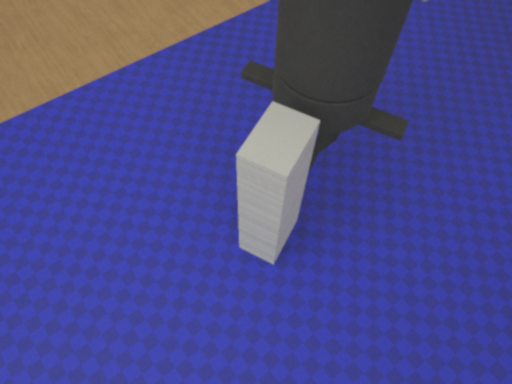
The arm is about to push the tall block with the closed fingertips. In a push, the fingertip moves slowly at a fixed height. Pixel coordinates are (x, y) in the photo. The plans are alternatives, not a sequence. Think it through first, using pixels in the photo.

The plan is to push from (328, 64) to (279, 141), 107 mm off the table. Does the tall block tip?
Center of mass: (273, 194)
The push is 107 mm up, and the edge of the base is 20 mm past the center of mass.
Tipping takes table friction over about 0.2, and most tables have more.
Answer: Yes

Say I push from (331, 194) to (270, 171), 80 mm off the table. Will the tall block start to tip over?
Center of mass: (273, 194)
The push is 80 mm up, and the edge of the base is 14 mm past the center of mass.
Tipping takes table friction over about 0.2, and most tables have more.
Answer: Yes
